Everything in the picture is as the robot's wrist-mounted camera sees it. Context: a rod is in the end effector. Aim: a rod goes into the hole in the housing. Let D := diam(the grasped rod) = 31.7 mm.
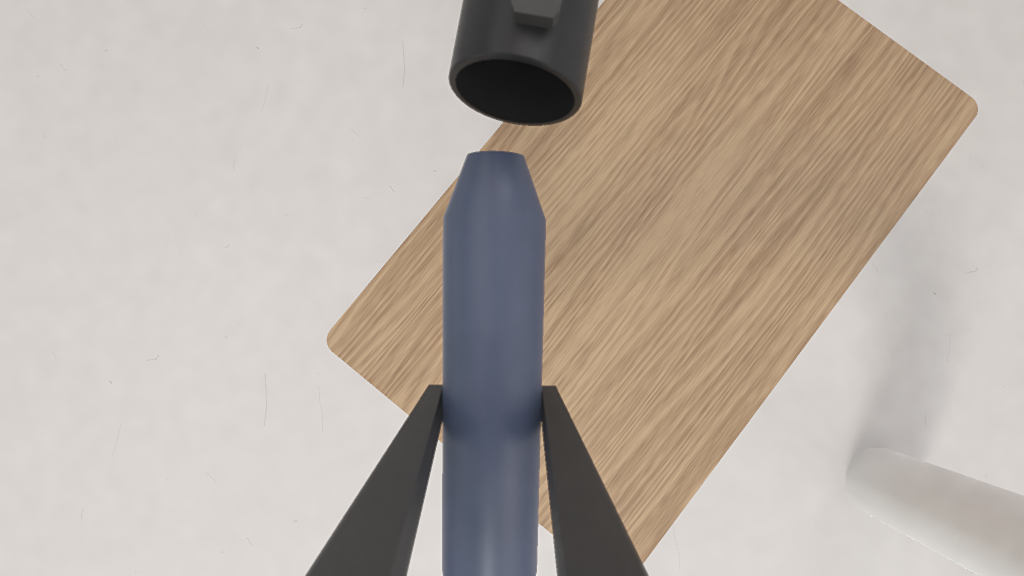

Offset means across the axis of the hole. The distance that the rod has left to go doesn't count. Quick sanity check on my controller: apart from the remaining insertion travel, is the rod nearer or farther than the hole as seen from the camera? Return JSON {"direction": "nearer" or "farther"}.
{"direction": "farther"}
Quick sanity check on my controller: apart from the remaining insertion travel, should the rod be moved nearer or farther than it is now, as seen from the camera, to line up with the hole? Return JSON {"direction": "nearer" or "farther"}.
{"direction": "nearer"}
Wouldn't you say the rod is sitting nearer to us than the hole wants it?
No
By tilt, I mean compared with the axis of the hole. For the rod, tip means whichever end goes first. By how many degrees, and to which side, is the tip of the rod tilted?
9° to the left
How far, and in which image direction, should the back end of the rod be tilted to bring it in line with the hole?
9° to the left
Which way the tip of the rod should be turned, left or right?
It should be turned to the right.
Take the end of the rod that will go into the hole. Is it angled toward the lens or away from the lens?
Toward the lens
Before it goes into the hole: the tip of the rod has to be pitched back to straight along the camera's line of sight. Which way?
Away from the lens
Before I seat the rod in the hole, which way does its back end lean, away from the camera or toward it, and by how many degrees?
Away from the camera, by 10 degrees.
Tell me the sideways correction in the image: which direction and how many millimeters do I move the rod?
Right, 2.3 mm
